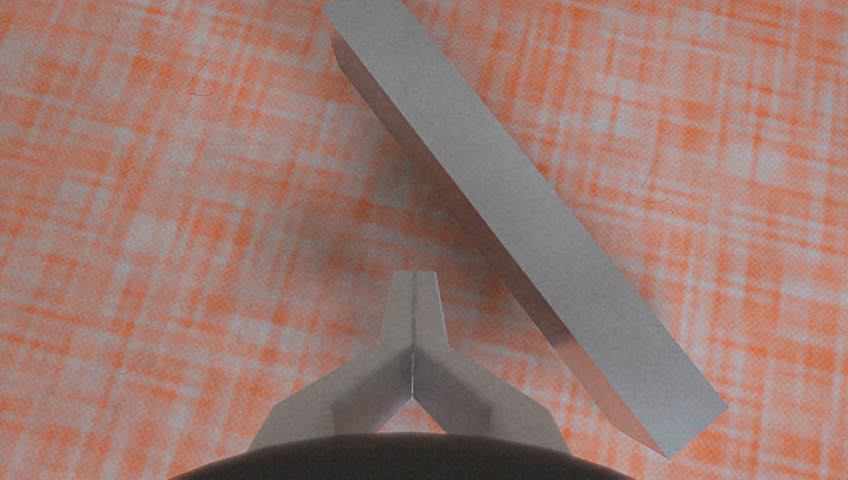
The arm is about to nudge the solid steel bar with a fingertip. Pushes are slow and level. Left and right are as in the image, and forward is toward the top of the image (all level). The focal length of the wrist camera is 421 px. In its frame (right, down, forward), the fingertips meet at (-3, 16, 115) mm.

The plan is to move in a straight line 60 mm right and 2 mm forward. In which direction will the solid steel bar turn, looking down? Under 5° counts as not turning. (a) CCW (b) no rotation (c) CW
a
